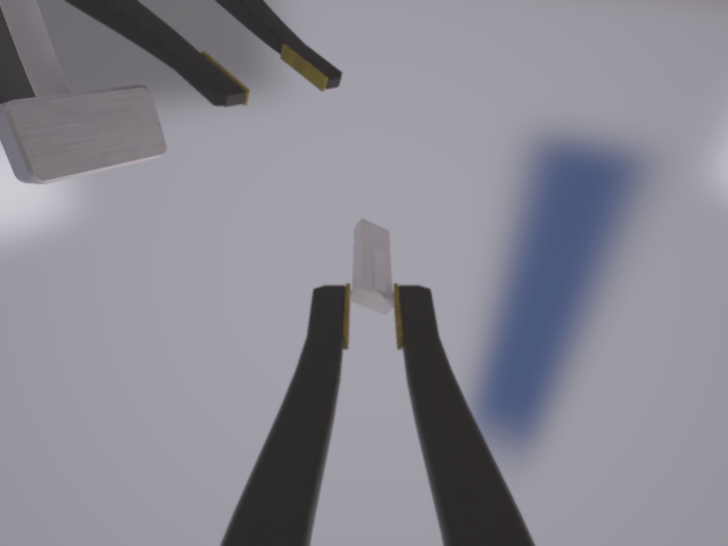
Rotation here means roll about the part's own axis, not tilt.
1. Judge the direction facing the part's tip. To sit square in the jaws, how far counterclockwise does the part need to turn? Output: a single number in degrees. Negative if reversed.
-29
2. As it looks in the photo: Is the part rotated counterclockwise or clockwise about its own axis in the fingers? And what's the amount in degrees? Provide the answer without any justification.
clockwise, 29°
